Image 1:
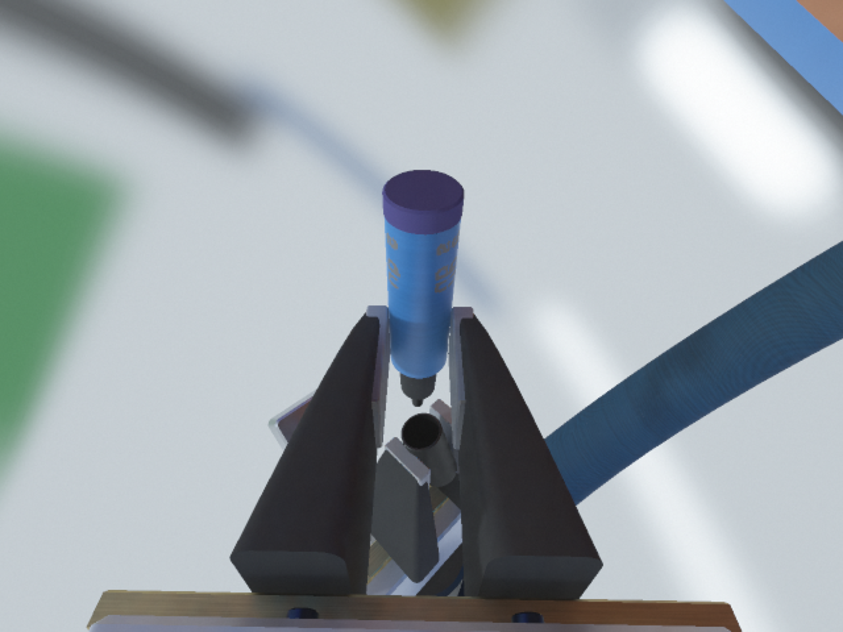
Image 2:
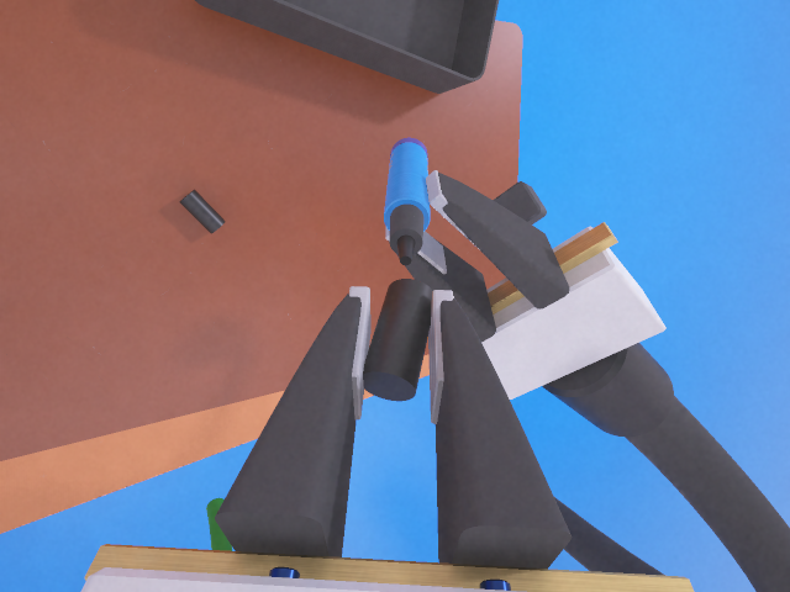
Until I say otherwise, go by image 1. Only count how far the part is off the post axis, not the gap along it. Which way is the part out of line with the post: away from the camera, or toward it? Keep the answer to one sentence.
It is out of line toward the camera.
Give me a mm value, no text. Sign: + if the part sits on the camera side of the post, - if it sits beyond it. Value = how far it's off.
4.9
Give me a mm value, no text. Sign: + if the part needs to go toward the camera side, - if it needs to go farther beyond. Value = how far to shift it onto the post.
-4.9
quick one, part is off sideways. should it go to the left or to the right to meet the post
to the left
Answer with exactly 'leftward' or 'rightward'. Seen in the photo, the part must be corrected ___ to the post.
leftward
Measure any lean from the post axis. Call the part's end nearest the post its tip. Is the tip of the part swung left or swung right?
It's swung left.
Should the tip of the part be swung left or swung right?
It should be swung right.
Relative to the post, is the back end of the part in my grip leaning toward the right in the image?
Yes
